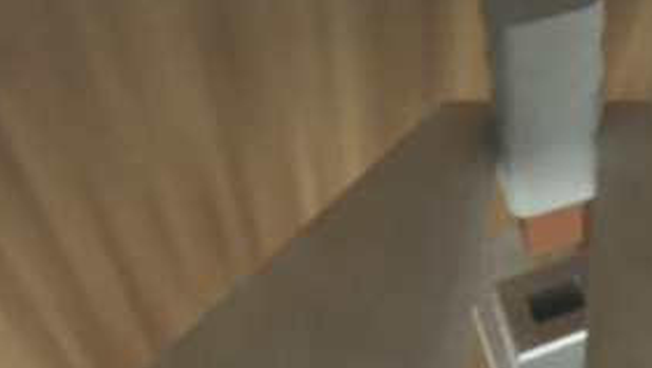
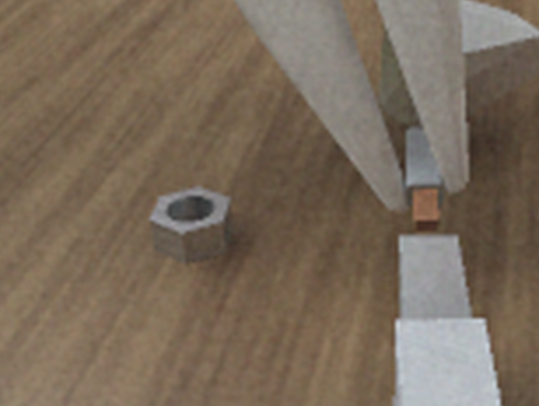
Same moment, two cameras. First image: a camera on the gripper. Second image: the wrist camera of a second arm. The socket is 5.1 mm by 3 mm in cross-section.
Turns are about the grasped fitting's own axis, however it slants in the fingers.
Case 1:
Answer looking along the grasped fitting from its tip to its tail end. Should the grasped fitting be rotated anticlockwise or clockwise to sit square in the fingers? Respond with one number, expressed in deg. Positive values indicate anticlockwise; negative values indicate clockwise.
20
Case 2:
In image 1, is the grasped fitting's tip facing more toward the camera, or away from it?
away
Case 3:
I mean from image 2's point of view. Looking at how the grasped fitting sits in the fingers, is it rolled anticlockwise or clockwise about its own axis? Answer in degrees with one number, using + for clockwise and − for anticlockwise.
20
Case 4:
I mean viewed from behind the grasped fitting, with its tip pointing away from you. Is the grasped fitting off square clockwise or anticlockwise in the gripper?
anticlockwise
